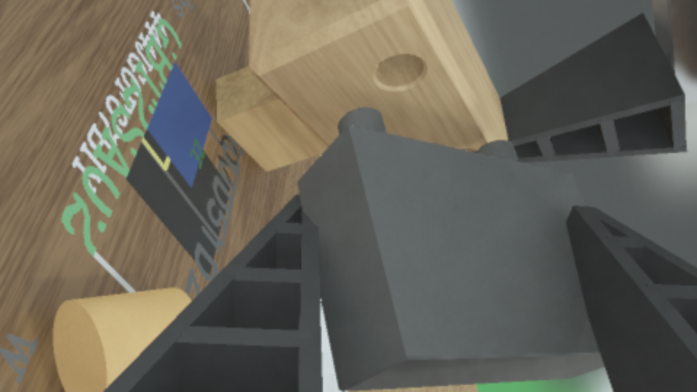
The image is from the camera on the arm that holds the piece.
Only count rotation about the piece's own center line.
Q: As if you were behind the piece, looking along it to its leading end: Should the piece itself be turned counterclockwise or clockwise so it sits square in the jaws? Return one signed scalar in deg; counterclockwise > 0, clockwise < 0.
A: 27.8
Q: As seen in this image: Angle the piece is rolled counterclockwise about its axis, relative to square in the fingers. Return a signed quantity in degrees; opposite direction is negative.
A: -27.8
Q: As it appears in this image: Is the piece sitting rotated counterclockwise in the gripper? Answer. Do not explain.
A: No
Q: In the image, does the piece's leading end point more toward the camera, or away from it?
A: Away
